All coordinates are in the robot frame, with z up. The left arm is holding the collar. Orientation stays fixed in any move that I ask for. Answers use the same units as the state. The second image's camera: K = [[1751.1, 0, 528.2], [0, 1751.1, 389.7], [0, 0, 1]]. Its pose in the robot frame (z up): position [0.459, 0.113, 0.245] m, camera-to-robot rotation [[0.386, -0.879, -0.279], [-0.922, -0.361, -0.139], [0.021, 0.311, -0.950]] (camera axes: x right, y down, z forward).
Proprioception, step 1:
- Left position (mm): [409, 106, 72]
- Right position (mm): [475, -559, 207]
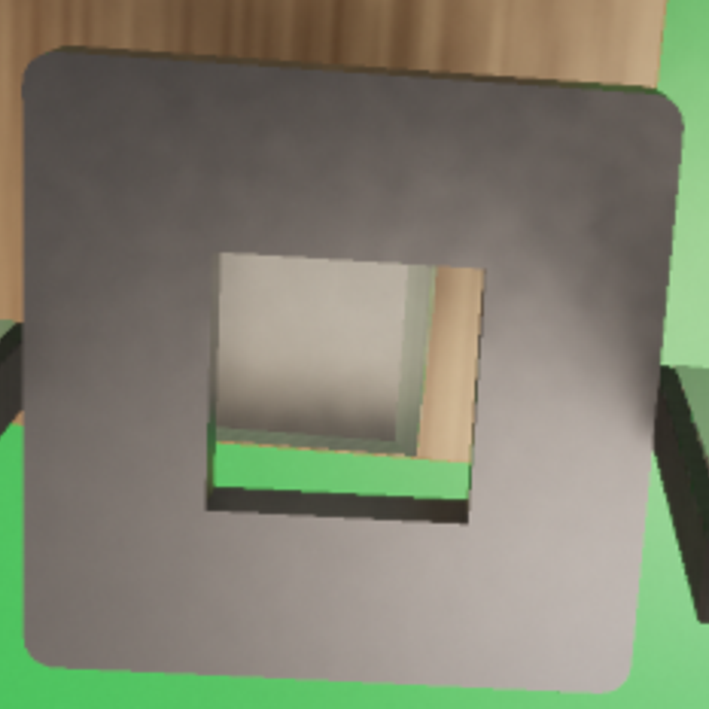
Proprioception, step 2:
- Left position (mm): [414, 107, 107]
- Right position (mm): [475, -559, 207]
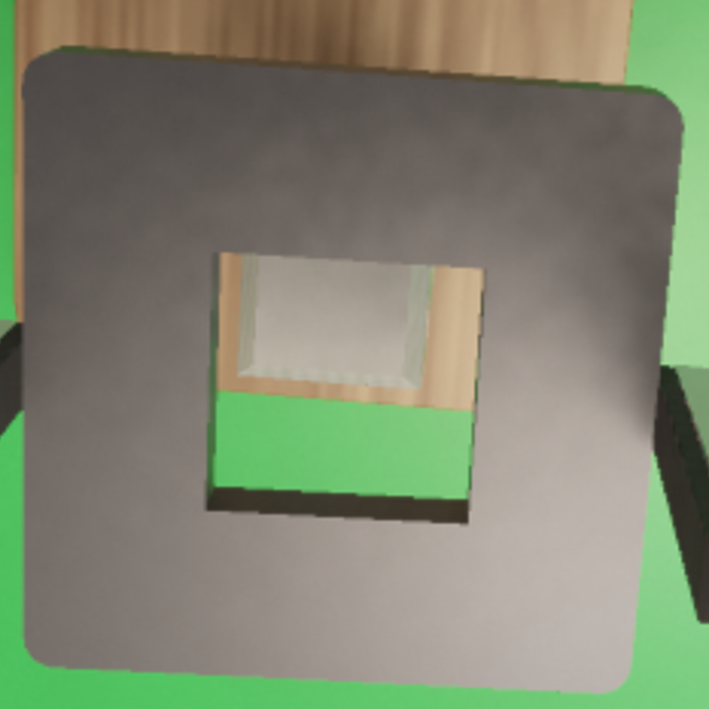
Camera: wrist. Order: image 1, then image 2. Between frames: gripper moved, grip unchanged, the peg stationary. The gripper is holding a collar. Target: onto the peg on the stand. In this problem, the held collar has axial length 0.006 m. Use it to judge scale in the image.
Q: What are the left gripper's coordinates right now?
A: [414, 107, 107]

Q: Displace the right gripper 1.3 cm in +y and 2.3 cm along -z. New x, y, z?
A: [475, -546, 184]
